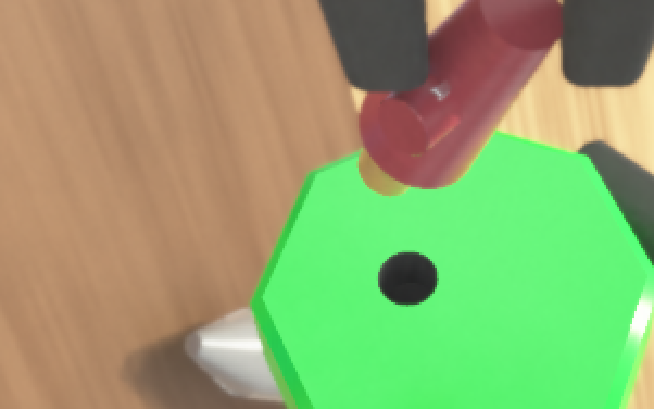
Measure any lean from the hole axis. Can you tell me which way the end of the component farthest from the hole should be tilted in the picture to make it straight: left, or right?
Left
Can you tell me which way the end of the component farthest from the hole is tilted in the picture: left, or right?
Right
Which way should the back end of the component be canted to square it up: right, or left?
It should be canted left.
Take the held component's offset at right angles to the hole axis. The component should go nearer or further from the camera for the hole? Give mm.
Further, 3.8 mm.
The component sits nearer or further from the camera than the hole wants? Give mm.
Nearer, 3.8 mm.
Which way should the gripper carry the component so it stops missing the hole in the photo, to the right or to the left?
It should carry it to the right.
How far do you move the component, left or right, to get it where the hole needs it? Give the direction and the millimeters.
1.1 mm right
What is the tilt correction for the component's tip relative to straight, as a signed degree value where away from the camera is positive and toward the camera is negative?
-3.5°
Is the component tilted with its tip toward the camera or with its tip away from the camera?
It's tilted 3.5° with its tip away from the camera.
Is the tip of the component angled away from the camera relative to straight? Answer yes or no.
yes
